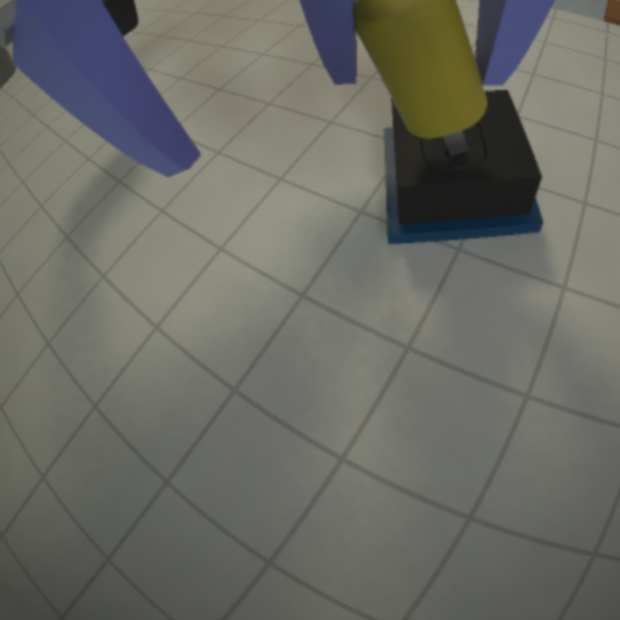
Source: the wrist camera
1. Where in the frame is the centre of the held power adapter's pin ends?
[457, 138]
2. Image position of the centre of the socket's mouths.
[452, 139]
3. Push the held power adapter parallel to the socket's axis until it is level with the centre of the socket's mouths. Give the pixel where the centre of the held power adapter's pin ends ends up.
[456, 145]
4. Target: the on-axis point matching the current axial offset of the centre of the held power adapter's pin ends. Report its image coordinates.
[452, 132]
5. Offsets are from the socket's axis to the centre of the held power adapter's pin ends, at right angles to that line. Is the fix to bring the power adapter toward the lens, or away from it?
Away from the lens, 3 mm.
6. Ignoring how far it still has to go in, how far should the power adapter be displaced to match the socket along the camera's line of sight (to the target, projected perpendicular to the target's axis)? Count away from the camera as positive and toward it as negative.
+3 mm
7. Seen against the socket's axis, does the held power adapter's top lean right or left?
left
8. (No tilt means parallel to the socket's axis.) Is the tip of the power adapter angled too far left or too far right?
Too far right
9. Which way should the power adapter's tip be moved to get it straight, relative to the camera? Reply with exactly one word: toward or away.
toward
